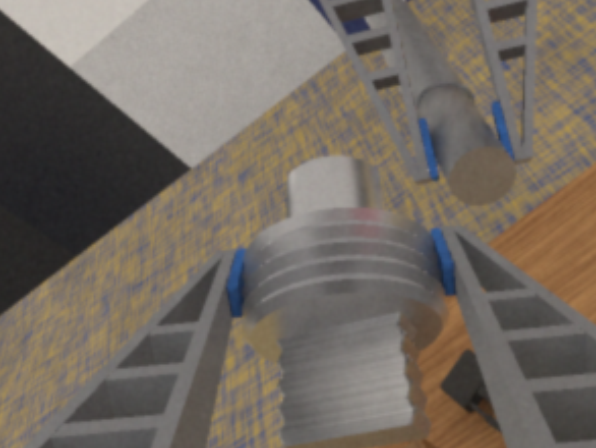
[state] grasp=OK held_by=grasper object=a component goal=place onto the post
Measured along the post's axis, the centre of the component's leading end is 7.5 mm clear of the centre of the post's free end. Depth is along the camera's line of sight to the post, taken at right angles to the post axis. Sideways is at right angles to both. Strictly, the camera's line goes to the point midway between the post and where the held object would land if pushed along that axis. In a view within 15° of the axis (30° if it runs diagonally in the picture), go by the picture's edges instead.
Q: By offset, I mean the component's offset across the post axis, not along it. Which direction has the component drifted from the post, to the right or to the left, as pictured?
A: It has drifted to the left.
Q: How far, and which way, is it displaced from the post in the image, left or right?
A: 29.7 mm left
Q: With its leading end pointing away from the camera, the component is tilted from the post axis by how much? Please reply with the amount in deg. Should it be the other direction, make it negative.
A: -22
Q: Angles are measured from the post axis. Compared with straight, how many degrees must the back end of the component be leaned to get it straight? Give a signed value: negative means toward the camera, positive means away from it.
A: -22°
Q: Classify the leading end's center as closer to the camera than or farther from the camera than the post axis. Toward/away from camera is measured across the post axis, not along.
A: Closer
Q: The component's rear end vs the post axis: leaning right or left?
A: Left
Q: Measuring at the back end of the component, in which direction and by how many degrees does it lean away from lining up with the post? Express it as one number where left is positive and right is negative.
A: +9°
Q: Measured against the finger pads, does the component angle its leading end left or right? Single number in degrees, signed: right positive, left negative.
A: 0
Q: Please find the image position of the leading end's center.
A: (332, 183)
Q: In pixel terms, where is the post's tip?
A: (482, 177)
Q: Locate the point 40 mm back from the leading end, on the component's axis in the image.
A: (351, 387)
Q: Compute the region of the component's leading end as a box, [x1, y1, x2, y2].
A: [285, 154, 380, 209]
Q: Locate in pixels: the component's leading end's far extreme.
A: (348, 207)
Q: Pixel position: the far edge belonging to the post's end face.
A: (491, 203)
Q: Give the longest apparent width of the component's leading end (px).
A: 95 px
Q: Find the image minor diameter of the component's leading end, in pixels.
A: 54 px
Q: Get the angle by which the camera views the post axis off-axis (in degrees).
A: 35°
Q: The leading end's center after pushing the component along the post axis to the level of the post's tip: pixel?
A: (329, 165)
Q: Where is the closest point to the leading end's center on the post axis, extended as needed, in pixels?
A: (493, 195)
